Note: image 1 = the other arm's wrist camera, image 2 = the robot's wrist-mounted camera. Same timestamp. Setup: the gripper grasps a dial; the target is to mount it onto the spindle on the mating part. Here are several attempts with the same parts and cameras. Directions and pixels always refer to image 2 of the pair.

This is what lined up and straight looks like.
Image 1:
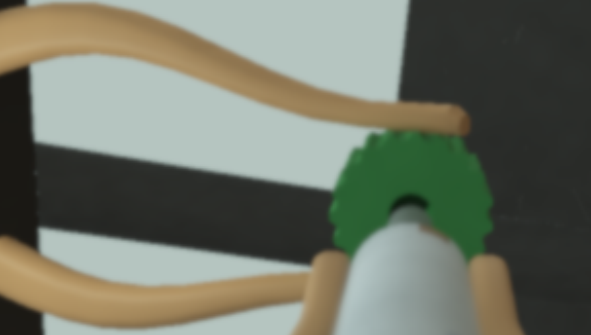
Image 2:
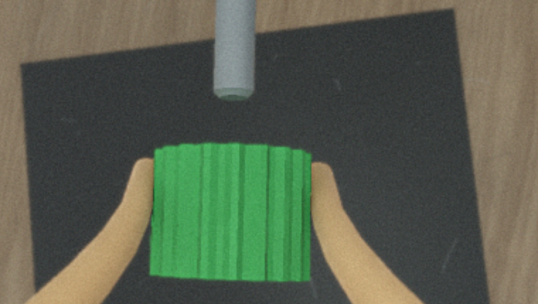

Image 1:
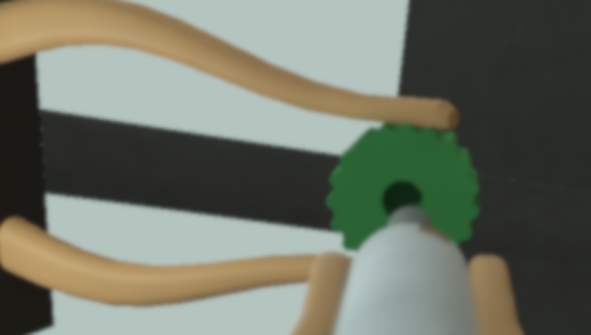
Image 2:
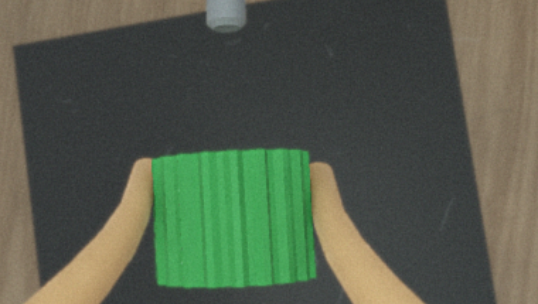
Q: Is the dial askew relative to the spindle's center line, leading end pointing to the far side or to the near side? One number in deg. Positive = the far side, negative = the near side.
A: -2

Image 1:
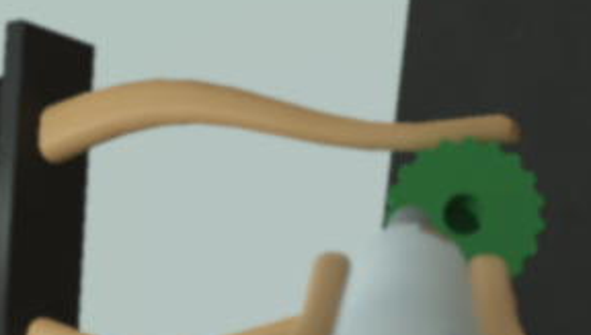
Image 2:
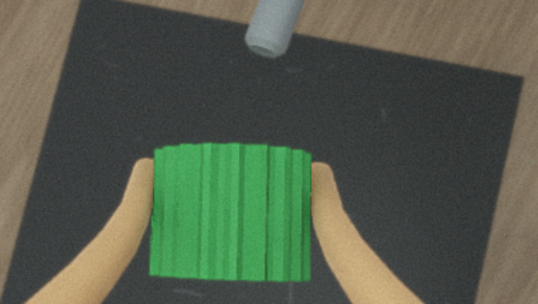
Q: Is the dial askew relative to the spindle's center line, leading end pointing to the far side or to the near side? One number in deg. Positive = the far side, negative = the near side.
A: +1

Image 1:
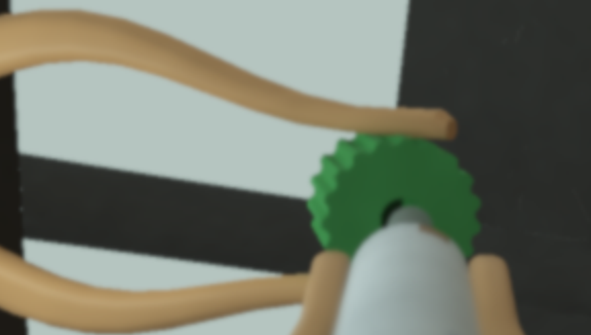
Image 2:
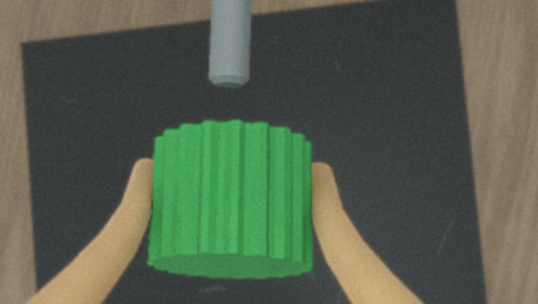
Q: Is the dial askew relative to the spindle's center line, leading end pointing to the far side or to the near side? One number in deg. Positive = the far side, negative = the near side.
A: +12

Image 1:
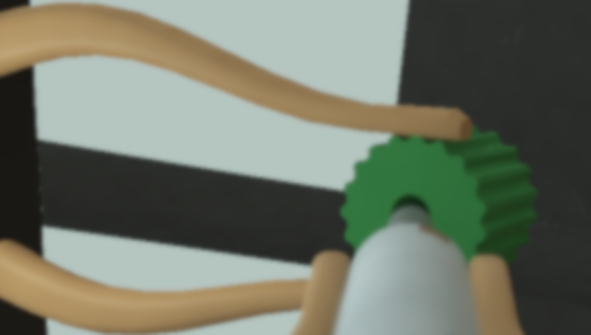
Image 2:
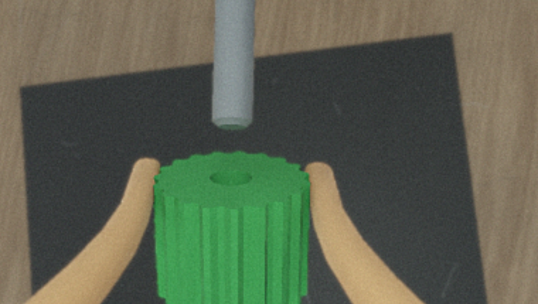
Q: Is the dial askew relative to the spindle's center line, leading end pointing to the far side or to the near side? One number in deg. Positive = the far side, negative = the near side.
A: -29
